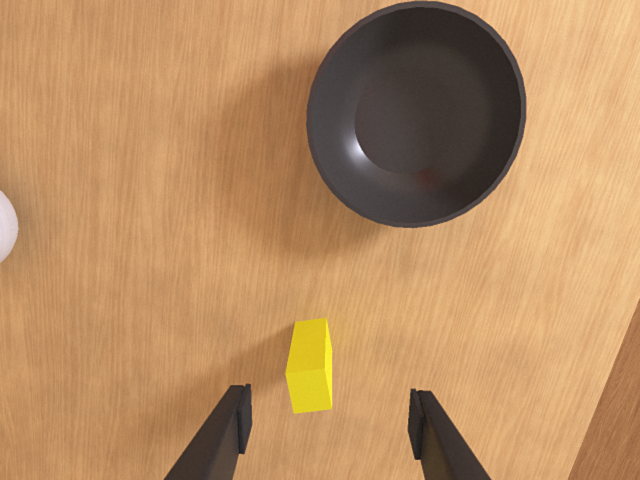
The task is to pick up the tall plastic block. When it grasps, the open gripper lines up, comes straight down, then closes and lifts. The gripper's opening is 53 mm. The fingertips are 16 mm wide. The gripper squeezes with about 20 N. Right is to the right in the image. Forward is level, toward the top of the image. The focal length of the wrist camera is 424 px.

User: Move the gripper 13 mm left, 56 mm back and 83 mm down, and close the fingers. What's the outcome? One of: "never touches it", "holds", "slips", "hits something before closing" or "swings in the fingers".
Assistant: never touches it

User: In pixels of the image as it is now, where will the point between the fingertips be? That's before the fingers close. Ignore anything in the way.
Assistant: (306, 397)

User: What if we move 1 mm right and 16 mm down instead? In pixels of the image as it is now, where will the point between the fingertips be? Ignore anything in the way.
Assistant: (333, 379)

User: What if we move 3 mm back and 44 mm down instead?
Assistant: (330, 348)
